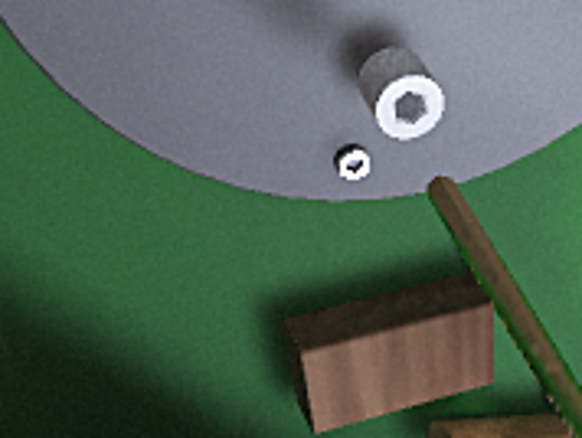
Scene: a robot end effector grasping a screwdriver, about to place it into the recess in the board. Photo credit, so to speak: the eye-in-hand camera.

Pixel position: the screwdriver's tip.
(439, 187)
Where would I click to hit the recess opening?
(410, 107)
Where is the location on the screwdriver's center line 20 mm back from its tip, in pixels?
(498, 283)
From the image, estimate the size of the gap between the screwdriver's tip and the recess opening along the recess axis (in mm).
11 mm
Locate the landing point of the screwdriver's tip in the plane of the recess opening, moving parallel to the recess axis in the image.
(404, 132)
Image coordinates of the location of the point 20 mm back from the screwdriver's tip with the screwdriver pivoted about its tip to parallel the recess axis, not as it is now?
(503, 289)
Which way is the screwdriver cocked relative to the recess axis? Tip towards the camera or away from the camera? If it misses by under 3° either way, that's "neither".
away
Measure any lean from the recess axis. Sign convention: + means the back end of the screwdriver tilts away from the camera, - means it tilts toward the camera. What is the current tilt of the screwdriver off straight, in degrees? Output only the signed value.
-4
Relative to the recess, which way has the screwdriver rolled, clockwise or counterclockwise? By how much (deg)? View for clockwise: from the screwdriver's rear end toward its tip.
Unclear from this view: probably between 8° clockwise and 21° counterclockwise. I'd look again from closer, or from another side.
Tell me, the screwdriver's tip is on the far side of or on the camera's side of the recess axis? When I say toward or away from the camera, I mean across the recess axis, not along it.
far side
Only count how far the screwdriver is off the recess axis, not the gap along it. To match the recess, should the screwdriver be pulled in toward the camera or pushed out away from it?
Pulled in
